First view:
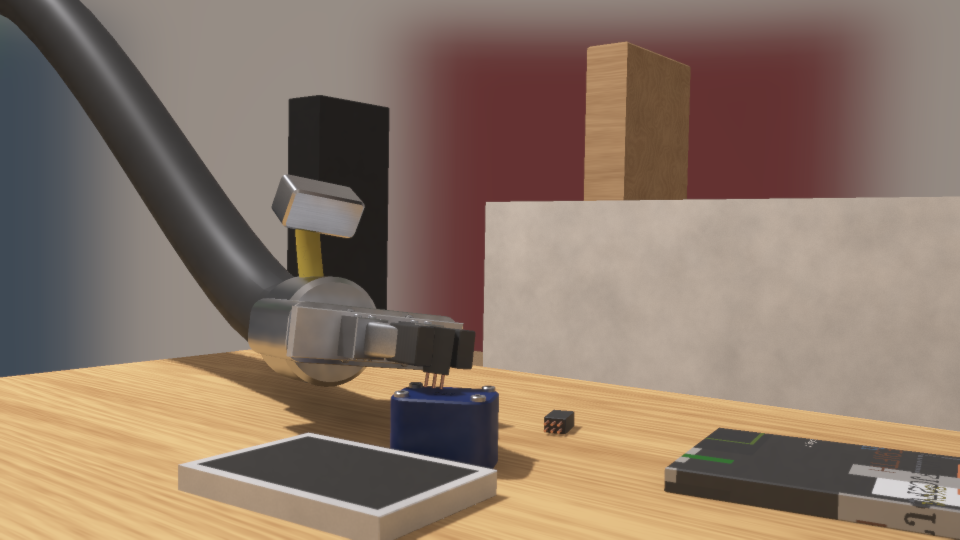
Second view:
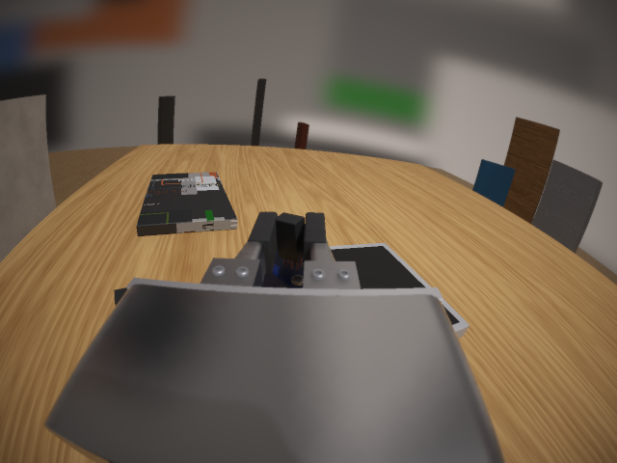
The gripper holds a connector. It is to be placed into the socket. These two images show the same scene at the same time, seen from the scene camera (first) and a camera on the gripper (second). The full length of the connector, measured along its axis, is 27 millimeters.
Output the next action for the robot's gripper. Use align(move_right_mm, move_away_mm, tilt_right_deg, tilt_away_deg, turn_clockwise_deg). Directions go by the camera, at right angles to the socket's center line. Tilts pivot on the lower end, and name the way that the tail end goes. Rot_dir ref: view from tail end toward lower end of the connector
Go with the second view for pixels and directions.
align(0.4, 9.6, 11, 3, 17)
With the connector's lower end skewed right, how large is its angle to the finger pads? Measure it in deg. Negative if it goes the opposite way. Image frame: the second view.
3.5
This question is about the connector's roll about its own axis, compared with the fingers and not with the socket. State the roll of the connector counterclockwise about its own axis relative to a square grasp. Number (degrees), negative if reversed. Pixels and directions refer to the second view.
-29.3
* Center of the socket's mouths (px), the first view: (443, 393)
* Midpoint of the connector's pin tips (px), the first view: (433, 387)
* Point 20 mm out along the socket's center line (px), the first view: (444, 348)
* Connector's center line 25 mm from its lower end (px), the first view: (441, 332)
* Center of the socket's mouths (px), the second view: (295, 258)
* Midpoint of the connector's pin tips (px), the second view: (293, 266)
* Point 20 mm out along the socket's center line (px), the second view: (300, 224)
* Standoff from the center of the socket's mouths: 1.0 mm
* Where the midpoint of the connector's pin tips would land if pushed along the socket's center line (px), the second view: (293, 268)
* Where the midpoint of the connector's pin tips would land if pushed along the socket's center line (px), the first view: (433, 390)
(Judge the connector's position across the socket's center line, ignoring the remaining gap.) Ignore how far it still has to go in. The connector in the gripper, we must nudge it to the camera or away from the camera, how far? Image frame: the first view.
To the camera, 8.4 mm.
